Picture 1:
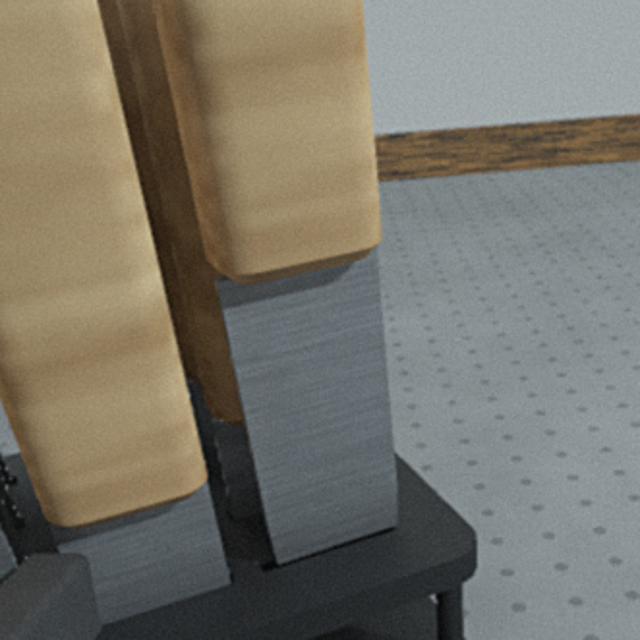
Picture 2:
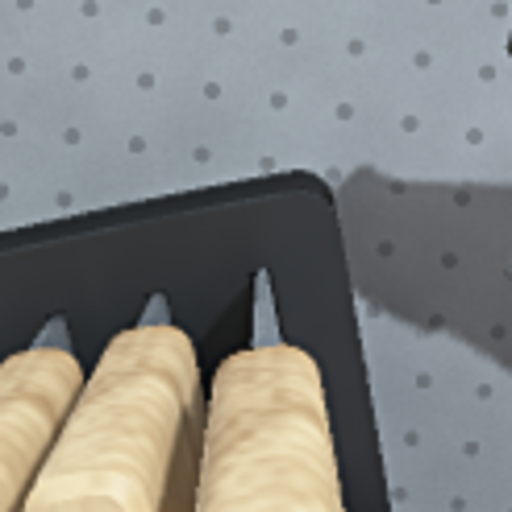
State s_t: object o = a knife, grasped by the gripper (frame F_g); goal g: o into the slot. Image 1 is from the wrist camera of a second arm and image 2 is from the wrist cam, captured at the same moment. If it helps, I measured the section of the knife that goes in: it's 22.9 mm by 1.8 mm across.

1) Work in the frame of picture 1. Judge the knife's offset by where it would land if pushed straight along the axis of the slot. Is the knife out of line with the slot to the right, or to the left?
right
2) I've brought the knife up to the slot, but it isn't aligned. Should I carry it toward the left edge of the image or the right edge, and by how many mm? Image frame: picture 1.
The left edge, 2.0 mm
